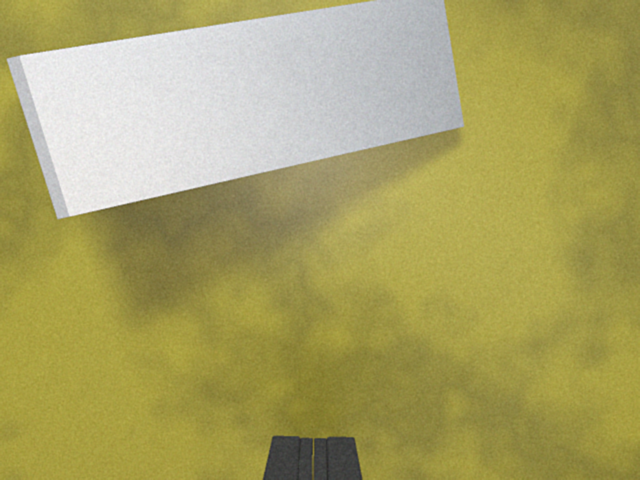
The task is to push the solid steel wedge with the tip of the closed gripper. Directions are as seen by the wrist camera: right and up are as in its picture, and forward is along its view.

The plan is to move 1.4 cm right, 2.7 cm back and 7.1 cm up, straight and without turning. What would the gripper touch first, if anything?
Nothing

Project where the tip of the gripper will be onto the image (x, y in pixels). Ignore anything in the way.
(405, 66)

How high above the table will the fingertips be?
2.4 cm
